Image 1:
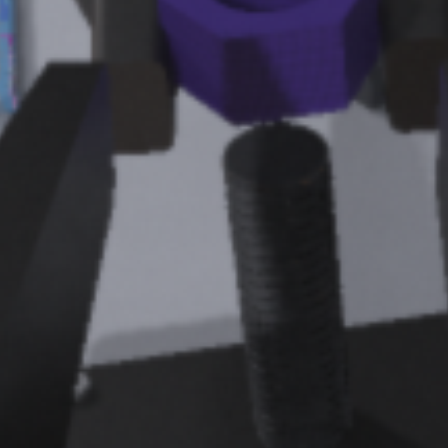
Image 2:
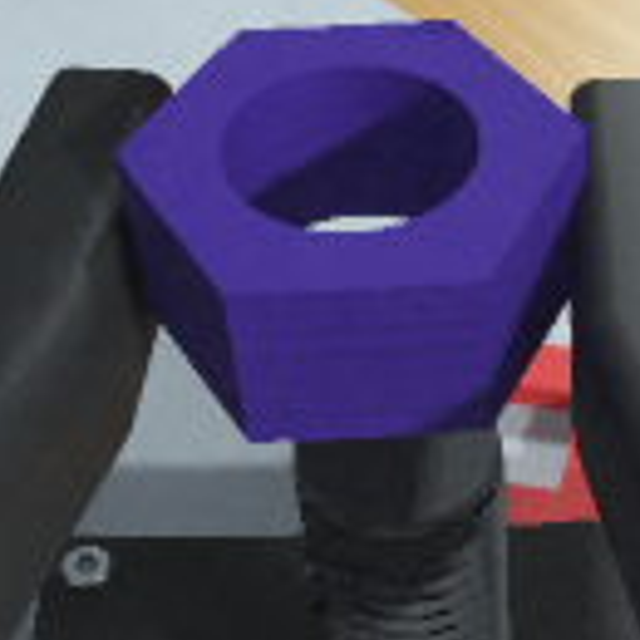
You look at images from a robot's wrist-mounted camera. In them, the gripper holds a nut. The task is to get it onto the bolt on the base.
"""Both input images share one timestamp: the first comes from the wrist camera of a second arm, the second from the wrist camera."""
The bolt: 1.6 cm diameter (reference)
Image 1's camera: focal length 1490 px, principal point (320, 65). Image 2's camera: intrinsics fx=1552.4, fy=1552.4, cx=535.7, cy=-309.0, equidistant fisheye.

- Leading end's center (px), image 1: (277, 66)
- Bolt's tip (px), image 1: (275, 152)
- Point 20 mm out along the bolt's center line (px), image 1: (263, 33)
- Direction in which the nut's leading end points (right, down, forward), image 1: [0.07, 0.83, 0.56]
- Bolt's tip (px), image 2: (396, 447)
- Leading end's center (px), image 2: (363, 295)
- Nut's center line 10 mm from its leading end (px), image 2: (353, 186)
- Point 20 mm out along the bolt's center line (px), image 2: (379, 255)
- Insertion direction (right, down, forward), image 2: [0.00, 0.92, 0.39]
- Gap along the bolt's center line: 15 mm
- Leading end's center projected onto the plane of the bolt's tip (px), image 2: (377, 436)
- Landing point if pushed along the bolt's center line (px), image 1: (286, 155)
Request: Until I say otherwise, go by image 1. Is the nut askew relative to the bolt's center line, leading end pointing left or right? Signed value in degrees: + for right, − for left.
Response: 0
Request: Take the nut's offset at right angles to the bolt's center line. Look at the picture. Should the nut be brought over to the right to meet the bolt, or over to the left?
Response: left
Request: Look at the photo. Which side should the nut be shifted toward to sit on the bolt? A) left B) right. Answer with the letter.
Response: A
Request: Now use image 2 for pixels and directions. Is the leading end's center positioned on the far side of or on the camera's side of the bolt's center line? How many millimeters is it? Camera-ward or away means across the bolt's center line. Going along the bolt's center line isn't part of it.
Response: Far side, 1 mm
